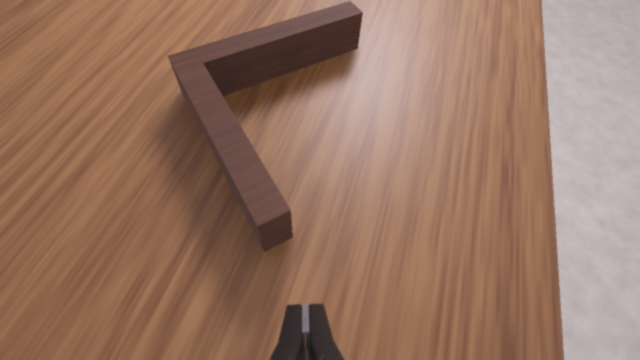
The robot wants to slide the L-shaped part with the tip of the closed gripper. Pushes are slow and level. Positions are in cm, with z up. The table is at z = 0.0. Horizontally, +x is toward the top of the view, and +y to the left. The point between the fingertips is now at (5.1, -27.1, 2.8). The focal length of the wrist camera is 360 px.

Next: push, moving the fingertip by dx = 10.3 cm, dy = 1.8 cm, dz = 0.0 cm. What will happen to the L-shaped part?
It slides along with almost no turn.

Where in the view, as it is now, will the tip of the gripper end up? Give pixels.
(279, 141)

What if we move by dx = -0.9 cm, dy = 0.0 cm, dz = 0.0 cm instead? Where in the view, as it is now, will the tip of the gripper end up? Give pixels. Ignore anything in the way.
(304, 339)

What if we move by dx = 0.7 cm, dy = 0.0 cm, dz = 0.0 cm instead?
(305, 301)

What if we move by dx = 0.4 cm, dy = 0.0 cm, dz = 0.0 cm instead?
(305, 307)

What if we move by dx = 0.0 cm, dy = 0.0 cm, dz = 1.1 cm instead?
(305, 311)
